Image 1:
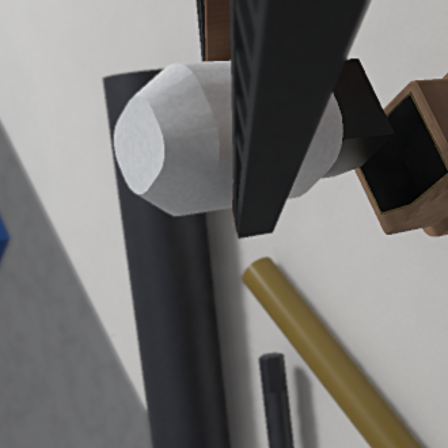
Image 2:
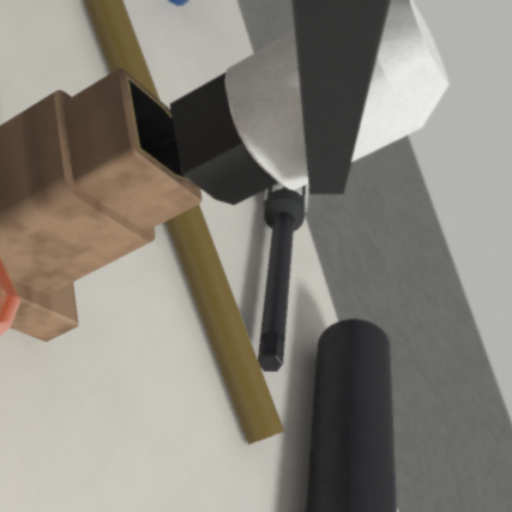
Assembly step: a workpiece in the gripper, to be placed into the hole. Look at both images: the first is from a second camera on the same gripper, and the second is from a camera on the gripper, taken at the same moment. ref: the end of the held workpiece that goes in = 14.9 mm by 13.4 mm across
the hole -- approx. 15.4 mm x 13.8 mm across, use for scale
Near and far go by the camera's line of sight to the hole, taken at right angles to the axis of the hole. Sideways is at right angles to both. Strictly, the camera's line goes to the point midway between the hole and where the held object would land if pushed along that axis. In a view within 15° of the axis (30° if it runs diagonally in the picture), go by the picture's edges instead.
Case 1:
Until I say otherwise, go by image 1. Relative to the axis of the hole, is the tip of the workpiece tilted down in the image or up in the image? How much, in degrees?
down, 0.4 deg
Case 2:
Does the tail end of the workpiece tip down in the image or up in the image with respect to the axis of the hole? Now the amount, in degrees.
up, 0.4 deg
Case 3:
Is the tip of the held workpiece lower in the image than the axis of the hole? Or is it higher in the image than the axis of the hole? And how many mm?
higher, 6.5 mm
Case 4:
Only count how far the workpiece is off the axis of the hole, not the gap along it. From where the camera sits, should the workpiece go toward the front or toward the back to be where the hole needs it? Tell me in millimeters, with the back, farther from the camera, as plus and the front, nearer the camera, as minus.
-4.5 mm
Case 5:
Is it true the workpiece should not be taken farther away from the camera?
Yes
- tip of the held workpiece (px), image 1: (349, 125)
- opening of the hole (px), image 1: (398, 161)
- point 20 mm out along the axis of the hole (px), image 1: (304, 175)
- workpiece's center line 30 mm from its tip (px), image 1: (193, 140)
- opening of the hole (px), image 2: (163, 136)
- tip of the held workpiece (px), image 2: (202, 161)
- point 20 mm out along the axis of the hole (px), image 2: (267, 78)
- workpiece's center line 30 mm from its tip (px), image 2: (372, 72)
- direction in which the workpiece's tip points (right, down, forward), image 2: [-0.87, 0.35, 0.35]
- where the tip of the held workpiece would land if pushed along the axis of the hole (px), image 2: (173, 177)
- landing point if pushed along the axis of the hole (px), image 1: (375, 122)
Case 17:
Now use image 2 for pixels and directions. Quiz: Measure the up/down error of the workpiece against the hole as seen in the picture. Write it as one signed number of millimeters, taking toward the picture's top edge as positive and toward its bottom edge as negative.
-6.3 mm
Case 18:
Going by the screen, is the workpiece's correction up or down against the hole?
The correction is up on the screen.
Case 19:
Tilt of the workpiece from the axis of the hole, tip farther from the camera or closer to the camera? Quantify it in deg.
farther, 0.2 deg
